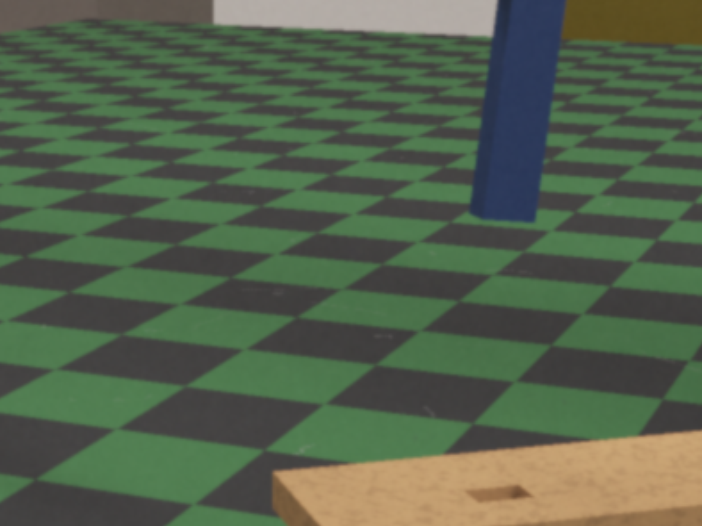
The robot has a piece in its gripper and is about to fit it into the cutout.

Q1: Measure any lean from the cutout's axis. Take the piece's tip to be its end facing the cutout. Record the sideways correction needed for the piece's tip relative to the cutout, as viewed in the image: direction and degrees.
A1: Right, 6°

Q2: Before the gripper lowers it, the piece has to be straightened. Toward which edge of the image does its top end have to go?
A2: Left

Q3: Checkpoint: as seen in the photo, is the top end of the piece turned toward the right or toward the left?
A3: right

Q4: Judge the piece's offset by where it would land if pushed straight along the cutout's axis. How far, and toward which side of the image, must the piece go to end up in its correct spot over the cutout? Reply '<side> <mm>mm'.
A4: right 0.8mm

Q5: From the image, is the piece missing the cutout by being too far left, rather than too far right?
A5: Yes

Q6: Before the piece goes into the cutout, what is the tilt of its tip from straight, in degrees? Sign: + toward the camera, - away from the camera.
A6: +3°

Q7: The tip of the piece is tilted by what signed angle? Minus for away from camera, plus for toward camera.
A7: +3°

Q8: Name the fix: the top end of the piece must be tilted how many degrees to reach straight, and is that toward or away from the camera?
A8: 3 degrees toward the camera
